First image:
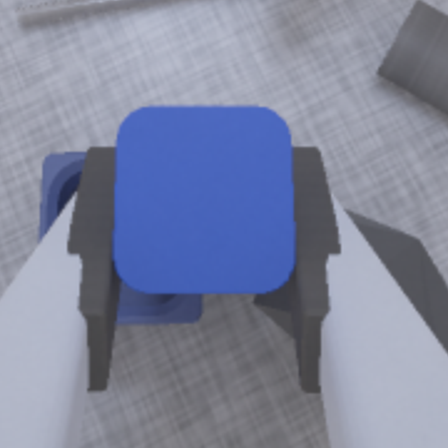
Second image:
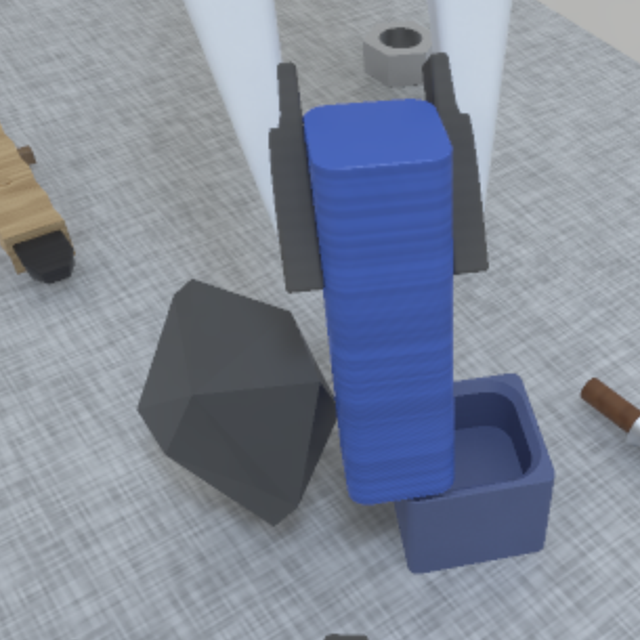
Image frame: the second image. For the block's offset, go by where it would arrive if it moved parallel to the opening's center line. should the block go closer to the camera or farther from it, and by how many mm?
farther from the camera, 9.2 mm

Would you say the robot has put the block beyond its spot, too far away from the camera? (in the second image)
No

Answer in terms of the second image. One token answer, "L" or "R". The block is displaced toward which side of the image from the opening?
L

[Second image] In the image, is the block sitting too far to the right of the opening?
No

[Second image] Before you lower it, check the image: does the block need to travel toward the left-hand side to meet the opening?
No

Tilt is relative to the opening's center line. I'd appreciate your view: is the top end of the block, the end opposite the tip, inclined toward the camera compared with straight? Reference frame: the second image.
No
